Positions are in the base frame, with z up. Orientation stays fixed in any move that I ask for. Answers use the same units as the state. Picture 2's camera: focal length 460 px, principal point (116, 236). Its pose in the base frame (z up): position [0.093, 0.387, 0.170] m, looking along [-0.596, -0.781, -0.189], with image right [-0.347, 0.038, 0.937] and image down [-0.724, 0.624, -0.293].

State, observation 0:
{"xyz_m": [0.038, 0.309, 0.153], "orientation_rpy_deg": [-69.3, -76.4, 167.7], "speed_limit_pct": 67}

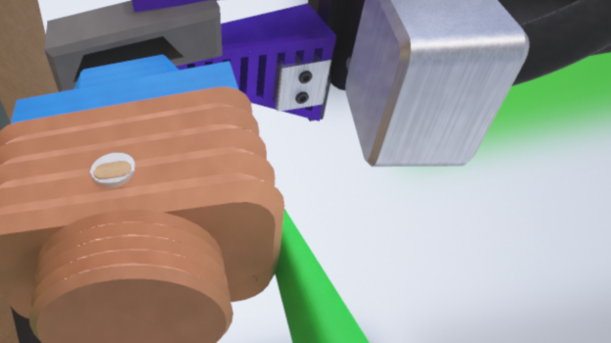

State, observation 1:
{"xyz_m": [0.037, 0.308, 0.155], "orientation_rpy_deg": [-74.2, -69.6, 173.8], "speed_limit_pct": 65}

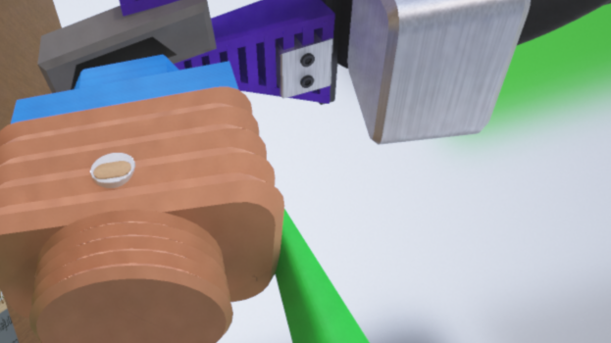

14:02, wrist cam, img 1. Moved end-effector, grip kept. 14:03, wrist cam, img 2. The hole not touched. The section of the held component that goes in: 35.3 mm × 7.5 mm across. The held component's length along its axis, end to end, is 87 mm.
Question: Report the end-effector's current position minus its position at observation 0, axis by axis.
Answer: [-0.001, -0.001, 0.002]
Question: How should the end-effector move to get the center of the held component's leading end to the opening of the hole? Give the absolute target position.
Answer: [0.037, 0.297, 0.153]
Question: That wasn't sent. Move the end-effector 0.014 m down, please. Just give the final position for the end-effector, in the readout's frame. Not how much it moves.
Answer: [0.037, 0.308, 0.141]
